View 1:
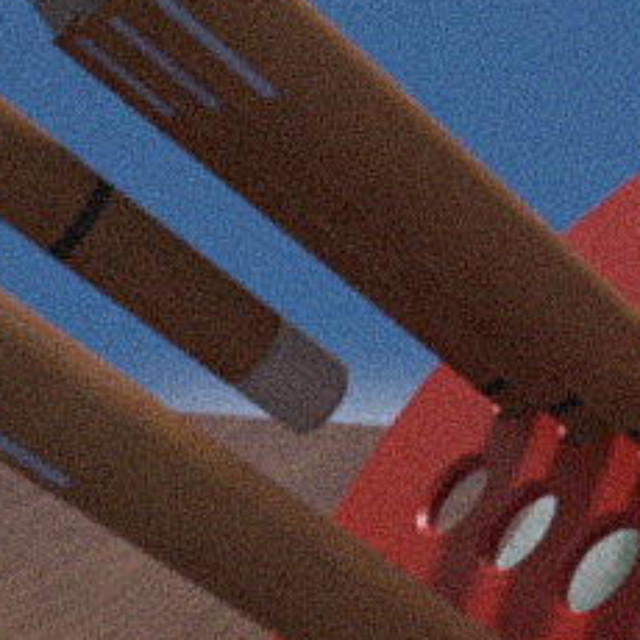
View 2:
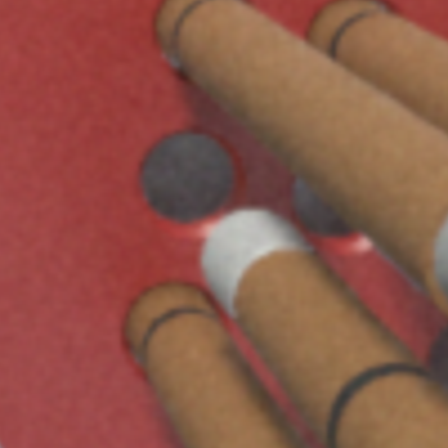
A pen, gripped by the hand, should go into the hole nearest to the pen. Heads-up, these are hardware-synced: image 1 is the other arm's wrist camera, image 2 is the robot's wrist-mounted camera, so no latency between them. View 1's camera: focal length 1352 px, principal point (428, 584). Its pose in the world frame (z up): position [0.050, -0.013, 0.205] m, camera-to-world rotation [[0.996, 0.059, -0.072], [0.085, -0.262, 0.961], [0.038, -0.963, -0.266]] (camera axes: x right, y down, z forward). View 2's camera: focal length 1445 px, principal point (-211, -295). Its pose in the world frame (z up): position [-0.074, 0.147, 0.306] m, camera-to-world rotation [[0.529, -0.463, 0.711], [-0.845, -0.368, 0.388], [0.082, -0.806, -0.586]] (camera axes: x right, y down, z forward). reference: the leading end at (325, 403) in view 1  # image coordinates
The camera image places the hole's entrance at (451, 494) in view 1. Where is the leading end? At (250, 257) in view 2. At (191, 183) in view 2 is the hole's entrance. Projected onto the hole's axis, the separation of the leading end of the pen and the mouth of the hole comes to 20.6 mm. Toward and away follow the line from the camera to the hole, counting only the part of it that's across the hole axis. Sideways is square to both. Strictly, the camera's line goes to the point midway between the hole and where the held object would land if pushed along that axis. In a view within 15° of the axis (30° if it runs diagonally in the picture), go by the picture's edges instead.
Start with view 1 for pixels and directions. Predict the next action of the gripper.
It's lined up and straight, so push it straight in.
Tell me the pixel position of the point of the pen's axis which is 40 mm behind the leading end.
(32, 184)
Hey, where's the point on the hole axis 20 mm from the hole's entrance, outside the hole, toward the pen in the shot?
(331, 403)
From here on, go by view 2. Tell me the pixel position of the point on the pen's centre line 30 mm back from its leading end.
(374, 405)
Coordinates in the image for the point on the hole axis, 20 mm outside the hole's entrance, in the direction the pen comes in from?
(248, 250)
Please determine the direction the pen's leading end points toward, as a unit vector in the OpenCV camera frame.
[0.00, 0.00, 1.00]
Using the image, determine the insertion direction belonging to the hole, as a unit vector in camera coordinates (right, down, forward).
[0.00, 0.00, 1.00]
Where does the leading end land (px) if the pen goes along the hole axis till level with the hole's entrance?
(191, 187)
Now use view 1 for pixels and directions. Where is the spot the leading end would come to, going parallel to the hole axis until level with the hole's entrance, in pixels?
(450, 497)
